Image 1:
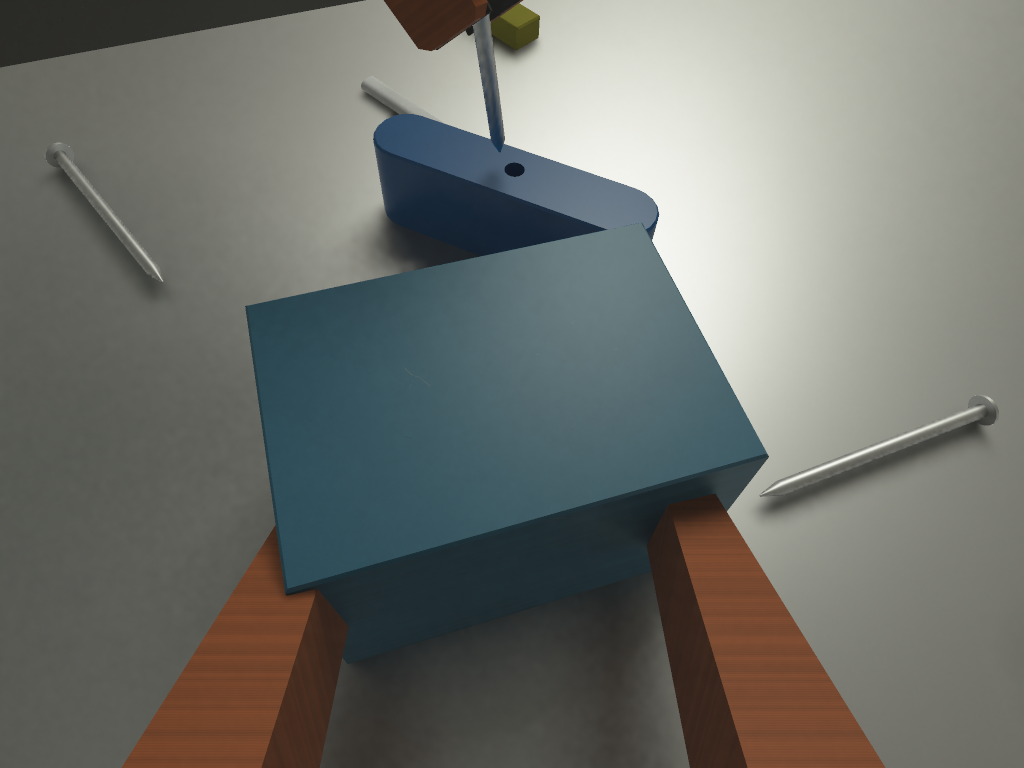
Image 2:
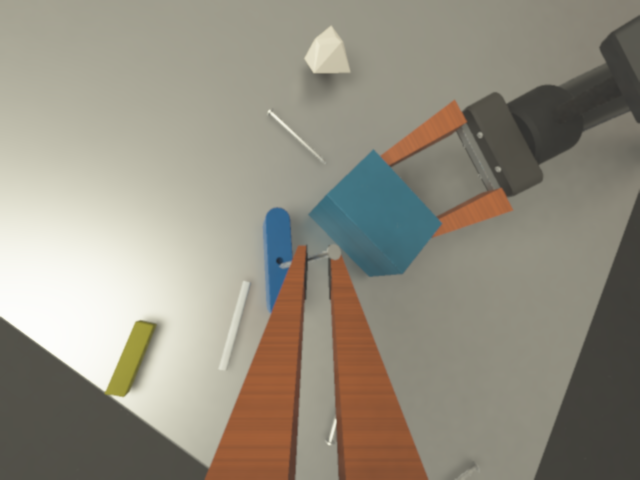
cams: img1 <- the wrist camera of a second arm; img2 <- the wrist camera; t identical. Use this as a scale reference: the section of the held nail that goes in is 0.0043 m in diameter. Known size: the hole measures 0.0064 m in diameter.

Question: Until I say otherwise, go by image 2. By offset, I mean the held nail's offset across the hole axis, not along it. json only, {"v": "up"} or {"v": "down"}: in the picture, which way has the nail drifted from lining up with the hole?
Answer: {"v": "down"}

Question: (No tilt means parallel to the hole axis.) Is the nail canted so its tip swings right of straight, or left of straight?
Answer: Left

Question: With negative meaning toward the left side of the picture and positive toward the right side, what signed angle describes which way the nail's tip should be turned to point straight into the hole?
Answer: +16.3°

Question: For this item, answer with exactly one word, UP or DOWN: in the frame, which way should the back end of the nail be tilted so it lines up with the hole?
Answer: DOWN

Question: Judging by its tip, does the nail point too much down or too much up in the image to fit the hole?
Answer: down
